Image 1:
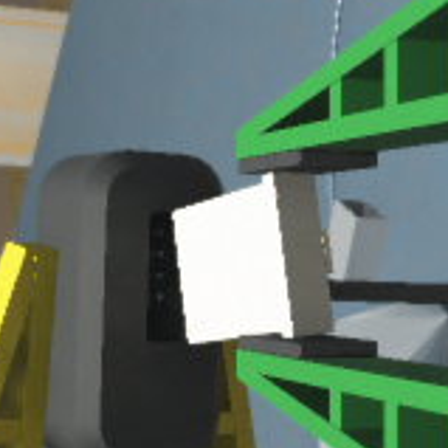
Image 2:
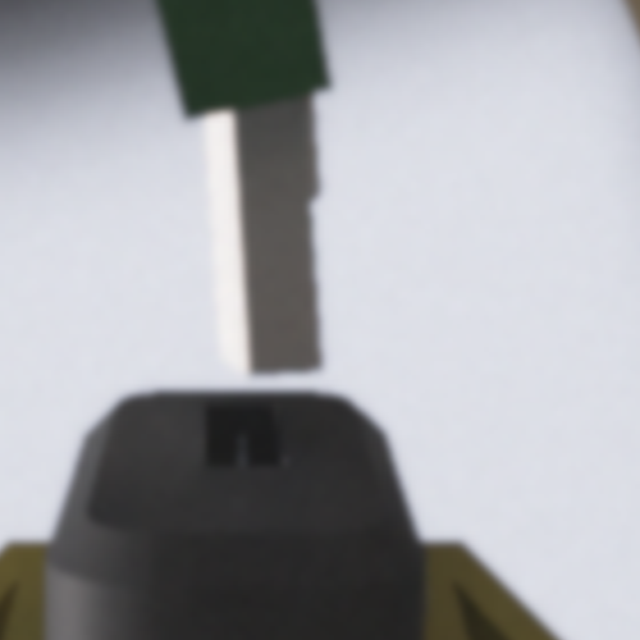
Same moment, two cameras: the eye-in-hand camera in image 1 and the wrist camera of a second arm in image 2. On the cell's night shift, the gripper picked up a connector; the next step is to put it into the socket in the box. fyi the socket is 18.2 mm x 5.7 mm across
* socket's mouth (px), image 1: (166, 275)
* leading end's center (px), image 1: (197, 275)
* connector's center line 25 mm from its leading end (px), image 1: (299, 253)
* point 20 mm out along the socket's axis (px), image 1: (249, 279)
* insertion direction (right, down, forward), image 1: [-0.52, -0.01, 0.86]
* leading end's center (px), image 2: (270, 365)
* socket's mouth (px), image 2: (242, 432)
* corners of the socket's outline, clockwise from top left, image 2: (204, 404), (279, 404), (285, 465), (200, 465)
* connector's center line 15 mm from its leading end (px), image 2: (256, 156)
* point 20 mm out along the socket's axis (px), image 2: (242, 155)
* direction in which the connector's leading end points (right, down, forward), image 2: [0.06, 1.00, -0.07]
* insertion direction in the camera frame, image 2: [0.00, 1.00, 0.06]
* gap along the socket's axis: 4.8 mm
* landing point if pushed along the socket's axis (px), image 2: (270, 432)
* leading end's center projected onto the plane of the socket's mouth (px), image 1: (178, 275)

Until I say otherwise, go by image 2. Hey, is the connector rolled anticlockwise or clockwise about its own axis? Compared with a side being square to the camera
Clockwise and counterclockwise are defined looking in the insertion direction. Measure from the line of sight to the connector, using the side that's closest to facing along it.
anticlockwise

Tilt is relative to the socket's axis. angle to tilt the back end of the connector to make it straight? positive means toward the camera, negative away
+7°

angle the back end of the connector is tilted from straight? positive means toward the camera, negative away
-7°

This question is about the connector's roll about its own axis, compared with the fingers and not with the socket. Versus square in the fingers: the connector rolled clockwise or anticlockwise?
anticlockwise

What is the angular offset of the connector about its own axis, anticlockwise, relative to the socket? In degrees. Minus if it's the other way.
6

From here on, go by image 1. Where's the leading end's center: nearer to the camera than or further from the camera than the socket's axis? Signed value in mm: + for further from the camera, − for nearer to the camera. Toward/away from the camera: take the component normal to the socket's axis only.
2.0

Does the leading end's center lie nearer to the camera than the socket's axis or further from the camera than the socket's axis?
further
